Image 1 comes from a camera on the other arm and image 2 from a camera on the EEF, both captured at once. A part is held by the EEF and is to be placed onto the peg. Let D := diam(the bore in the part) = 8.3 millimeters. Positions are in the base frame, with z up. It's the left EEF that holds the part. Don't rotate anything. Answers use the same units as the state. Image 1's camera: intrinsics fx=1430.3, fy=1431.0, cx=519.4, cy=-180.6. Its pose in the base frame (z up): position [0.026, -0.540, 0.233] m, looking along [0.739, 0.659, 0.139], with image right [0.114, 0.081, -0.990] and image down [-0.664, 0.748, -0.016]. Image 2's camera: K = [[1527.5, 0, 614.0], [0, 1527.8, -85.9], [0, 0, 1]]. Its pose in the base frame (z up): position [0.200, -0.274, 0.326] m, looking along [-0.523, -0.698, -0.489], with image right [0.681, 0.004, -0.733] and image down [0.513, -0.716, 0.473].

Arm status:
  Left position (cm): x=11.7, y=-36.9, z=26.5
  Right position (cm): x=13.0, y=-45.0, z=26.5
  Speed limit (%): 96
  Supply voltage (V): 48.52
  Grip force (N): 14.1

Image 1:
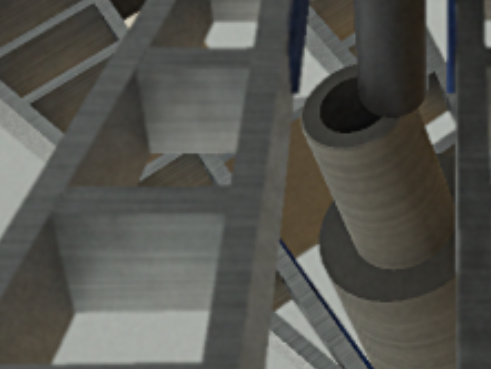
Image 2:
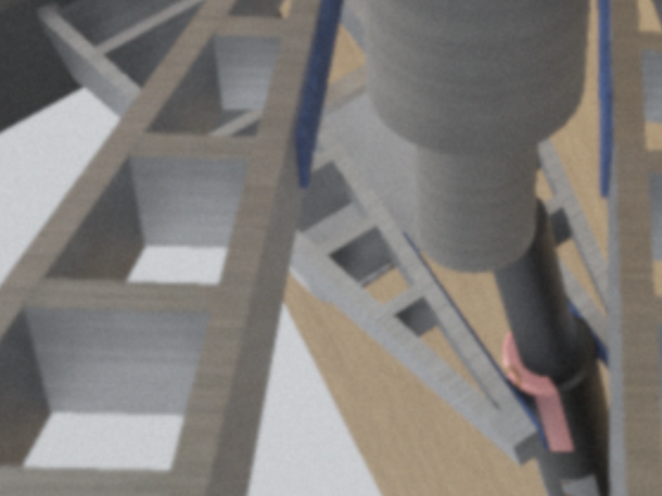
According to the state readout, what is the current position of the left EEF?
x=11.7, y=-36.9, z=26.5
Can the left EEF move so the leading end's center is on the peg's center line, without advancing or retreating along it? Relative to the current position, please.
x=0.1, y=0.0, z=-0.4
